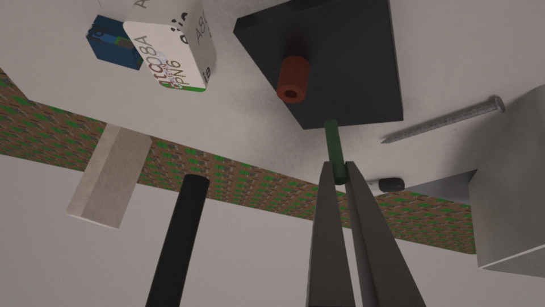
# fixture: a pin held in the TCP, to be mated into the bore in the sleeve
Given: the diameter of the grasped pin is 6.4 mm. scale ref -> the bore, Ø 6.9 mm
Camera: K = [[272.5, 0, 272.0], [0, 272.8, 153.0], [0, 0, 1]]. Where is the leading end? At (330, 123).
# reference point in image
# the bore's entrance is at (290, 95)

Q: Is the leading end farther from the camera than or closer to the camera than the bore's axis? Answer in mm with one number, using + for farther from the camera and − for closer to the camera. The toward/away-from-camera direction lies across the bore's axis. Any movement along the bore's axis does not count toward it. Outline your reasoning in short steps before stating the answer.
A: Leading end at (330, 123), bore at (290, 95)
Gap along the axis ≈ 11.3 mm
Pushed straight in, it lands at (332, 104)
Its miss has a component of 4.8 px farther from the camera
Scale that way ≈ 1.15 px/mm
Offset = 4.8 / 1.15 = 4.2 mm
=> 4.2
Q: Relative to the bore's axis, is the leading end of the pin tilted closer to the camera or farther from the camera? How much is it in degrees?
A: Farther, 15 degrees
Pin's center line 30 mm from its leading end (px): (338, 172)
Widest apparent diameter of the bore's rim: 13 px
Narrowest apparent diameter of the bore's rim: 8 px
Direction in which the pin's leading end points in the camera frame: [0.02, -0.78, 0.63]
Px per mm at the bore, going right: 1.9
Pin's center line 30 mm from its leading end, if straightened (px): (324, 179)
